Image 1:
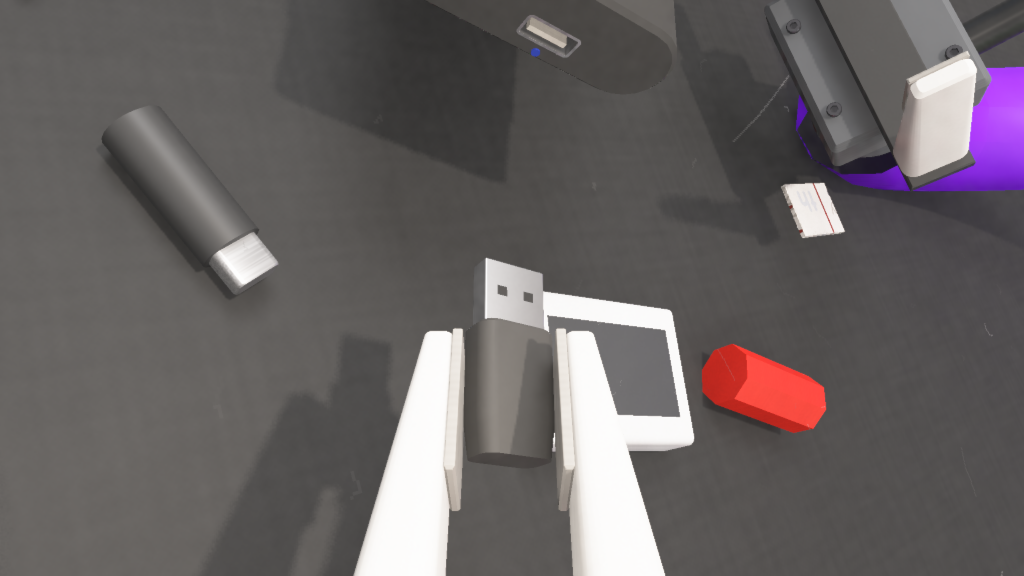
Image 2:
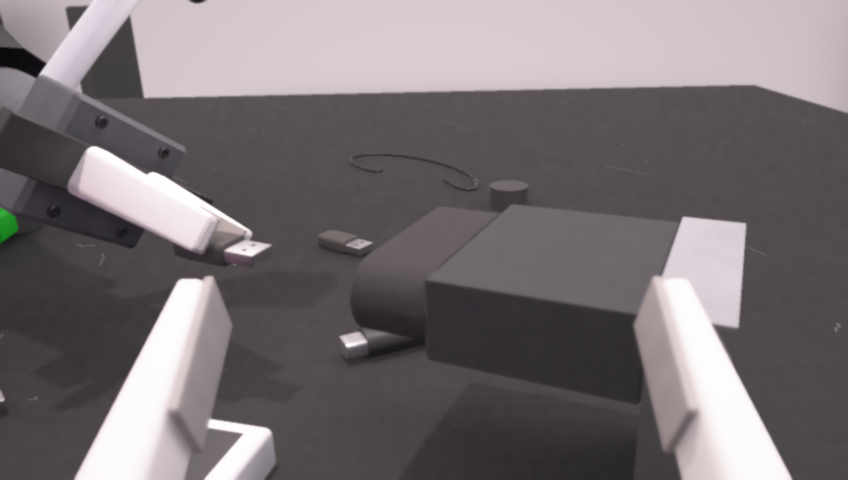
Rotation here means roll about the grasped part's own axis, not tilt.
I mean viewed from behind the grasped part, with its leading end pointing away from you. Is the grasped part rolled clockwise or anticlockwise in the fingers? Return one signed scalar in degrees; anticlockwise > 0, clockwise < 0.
-31.3
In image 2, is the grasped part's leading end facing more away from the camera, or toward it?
toward
